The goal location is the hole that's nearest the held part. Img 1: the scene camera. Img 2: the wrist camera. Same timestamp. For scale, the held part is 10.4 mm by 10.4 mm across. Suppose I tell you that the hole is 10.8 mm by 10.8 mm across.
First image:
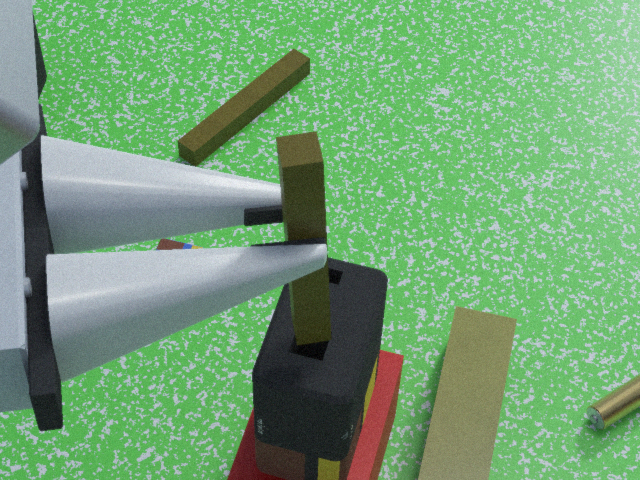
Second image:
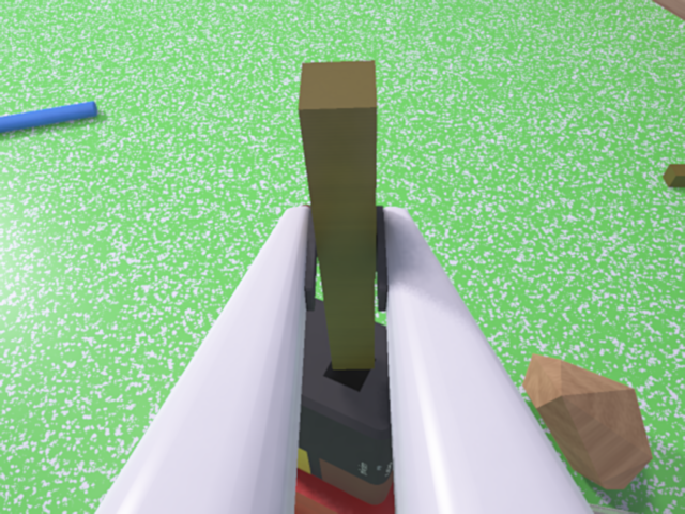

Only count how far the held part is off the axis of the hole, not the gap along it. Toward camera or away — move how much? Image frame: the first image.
1 mm away from the camera.
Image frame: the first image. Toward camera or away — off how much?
1 mm toward the camera.
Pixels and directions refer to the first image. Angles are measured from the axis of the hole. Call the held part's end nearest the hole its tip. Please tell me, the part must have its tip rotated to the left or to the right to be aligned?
To the left.
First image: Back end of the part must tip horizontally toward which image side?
Right
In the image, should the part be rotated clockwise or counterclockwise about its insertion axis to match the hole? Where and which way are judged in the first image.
clockwise
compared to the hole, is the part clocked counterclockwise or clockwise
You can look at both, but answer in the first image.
counterclockwise
